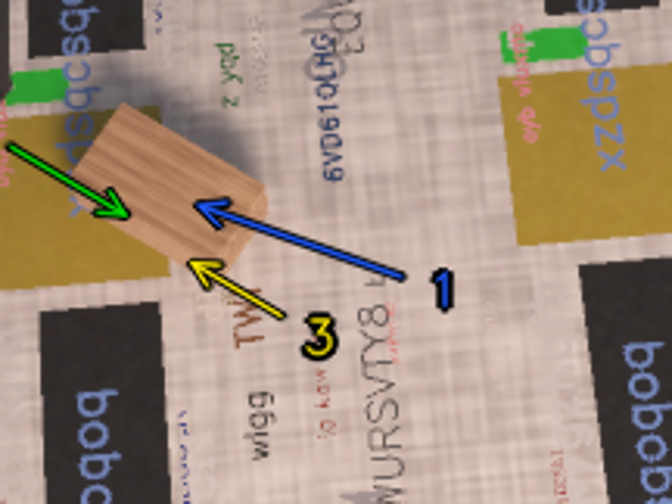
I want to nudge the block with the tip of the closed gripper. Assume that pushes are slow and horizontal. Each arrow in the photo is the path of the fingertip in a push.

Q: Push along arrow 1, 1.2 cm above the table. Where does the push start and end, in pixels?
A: From [401, 276] to [199, 205]

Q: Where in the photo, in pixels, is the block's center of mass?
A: [170, 194]

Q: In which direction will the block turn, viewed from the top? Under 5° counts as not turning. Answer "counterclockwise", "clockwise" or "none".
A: none
